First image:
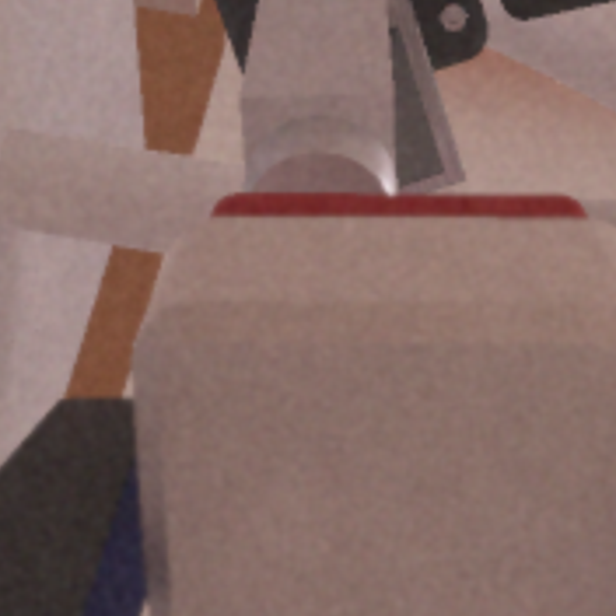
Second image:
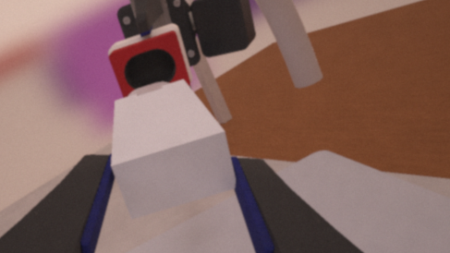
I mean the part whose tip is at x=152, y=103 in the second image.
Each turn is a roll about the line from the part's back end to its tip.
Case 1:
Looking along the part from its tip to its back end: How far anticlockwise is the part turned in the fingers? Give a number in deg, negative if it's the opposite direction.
-17
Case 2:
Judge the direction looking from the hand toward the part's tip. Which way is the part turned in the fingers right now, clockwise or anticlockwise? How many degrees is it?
anticlockwise, 17°
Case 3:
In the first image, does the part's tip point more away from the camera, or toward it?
toward
